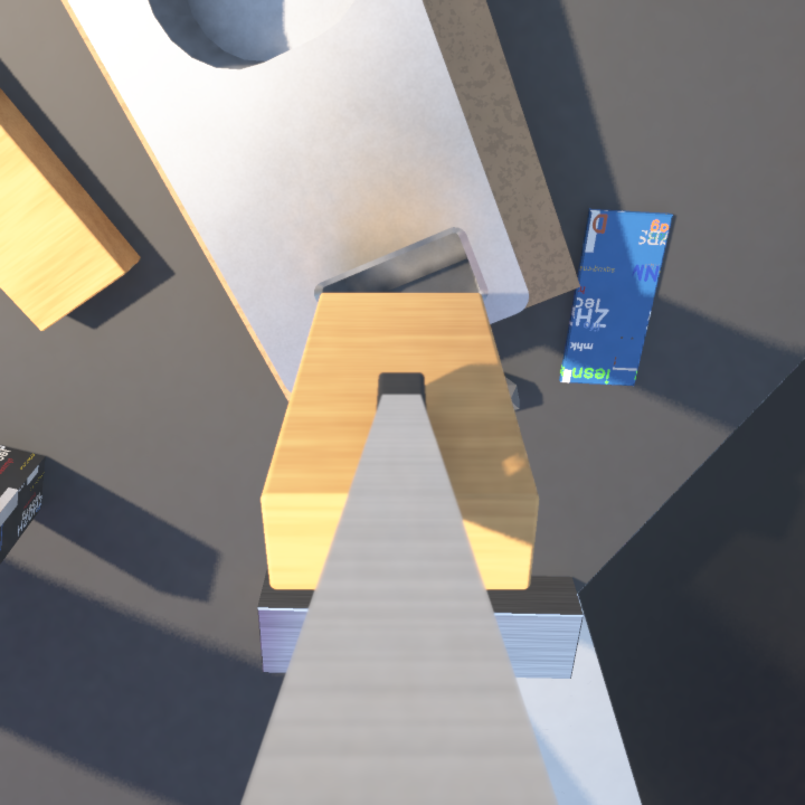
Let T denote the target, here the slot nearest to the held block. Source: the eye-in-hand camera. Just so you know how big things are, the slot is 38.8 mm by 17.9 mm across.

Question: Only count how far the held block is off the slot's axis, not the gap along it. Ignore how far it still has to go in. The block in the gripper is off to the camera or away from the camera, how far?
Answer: Away from the camera, 1 mm.

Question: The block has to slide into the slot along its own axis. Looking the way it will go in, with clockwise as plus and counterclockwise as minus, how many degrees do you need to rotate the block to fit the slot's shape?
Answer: -23°

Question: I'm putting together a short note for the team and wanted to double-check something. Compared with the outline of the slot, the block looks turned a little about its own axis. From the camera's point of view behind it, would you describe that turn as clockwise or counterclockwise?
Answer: Clockwise
